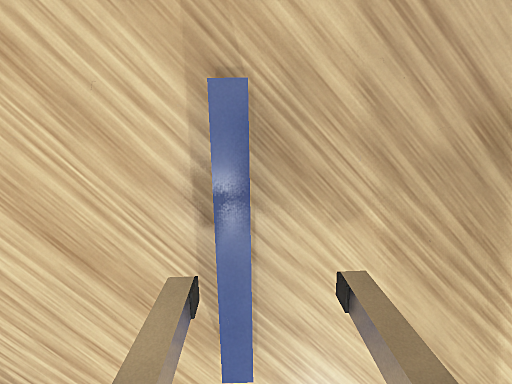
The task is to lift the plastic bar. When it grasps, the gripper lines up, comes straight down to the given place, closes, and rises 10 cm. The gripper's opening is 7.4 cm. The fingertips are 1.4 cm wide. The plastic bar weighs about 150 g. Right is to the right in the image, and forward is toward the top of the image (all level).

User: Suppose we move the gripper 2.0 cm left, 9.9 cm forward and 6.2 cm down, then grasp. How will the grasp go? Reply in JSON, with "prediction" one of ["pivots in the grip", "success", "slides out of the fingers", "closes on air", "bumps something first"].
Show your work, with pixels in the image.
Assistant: Open fingertips: (178, 104) and (287, 102)
Their height above the table: 1.2 cm
Way in: clear.
The fingers overlap it by 1.9 cm from their tips.
Width at the pads: 2.4 cm
Once gripped, the pads press on it head-on.
Weight: about 150 g
Center of mass: (234, 242), 9.9 cm horizontally from the middle of where it's gripped
The pads can hold that.
Answer: {"prediction": "success"}

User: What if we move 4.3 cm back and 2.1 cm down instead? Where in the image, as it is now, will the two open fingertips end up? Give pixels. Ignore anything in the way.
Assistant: (207, 329) and (321, 325)

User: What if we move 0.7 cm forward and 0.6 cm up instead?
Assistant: (196, 281) and (340, 276)

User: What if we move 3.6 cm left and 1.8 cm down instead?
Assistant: (143, 271) and (267, 267)

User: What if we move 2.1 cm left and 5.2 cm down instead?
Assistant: (181, 247) and (284, 244)

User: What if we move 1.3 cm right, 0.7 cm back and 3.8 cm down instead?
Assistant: (228, 265) and (337, 261)

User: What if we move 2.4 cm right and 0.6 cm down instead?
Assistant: (244, 280) and (375, 276)

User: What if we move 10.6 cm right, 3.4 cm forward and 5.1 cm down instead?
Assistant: (361, 200) and (465, 197)
